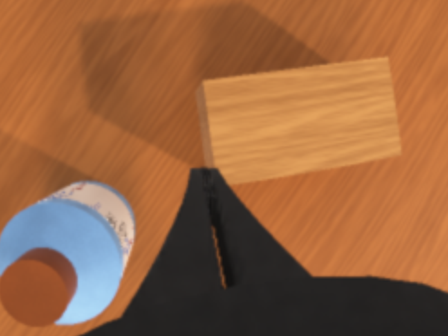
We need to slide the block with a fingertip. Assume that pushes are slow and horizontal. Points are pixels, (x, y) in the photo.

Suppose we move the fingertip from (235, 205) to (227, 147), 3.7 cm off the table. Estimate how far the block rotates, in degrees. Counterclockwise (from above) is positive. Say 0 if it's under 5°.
-16
